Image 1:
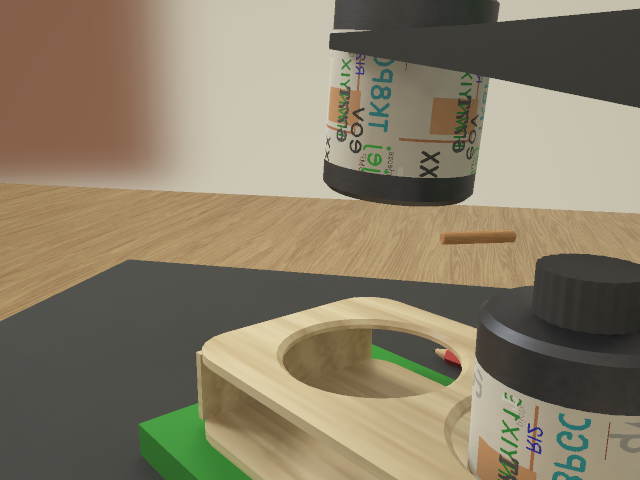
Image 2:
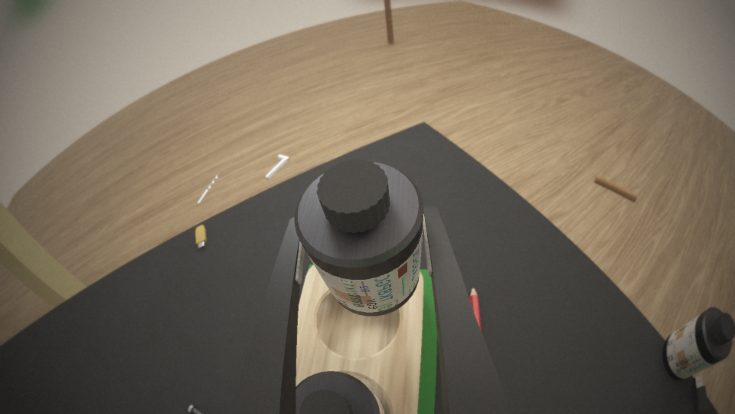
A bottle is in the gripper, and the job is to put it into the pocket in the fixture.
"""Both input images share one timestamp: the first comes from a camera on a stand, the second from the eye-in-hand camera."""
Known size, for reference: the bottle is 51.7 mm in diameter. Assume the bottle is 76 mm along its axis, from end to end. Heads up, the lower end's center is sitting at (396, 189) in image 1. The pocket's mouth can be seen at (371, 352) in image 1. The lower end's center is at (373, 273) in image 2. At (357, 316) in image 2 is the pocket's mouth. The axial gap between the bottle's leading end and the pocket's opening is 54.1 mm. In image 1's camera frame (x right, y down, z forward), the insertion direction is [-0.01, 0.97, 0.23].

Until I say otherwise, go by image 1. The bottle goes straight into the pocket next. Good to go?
Not yet. Swing the bottle's upper end 4° left and 3° to the far side, pivoting on its lower end. Move the bottle 6.8 mm left and 16.5 mm to the near side. Then guide it straight in.
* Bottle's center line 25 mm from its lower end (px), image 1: (404, 116)
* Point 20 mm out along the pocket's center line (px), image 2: (352, 305)
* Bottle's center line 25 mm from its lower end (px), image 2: (368, 252)
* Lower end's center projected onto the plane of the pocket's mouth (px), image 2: (381, 310)
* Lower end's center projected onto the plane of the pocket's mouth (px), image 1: (391, 335)

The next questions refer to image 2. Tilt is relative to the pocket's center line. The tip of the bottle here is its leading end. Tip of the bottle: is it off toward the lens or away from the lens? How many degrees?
Away from the lens, 5°

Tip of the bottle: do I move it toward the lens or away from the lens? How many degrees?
Toward the lens, 5°
